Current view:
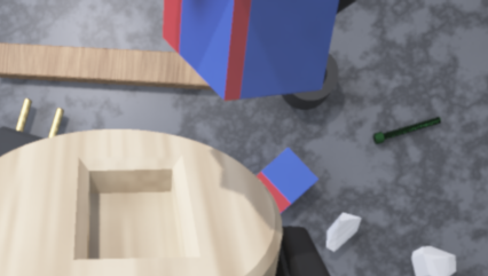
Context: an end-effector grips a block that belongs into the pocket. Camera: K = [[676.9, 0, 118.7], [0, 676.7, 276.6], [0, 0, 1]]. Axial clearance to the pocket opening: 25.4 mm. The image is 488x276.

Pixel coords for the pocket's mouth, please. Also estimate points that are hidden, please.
(133, 201)

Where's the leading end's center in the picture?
(235, 63)

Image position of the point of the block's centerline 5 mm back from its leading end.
(238, 30)

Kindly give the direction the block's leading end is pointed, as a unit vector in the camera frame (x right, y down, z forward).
[0.00, 0.79, 0.61]

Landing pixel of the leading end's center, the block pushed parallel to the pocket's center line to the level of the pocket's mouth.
(221, 199)

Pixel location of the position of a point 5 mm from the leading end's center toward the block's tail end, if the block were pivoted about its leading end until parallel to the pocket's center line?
(238, 31)

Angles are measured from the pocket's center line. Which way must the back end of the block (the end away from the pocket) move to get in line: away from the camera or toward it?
Toward it

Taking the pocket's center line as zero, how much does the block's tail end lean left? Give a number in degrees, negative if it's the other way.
-1

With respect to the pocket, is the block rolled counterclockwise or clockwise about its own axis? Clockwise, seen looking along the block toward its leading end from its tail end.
counterclockwise

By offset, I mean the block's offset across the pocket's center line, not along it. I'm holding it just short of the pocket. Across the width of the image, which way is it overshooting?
To the right.

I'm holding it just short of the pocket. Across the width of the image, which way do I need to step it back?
To the left.

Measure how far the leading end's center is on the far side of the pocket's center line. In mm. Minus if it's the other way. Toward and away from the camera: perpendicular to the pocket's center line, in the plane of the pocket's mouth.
2

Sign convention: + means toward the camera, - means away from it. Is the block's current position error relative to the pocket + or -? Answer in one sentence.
The error is -.

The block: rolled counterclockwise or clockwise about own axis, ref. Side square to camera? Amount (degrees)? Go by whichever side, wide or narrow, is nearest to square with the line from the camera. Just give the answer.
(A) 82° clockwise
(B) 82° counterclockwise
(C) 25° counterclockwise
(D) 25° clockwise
C

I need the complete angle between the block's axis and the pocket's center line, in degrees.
3°
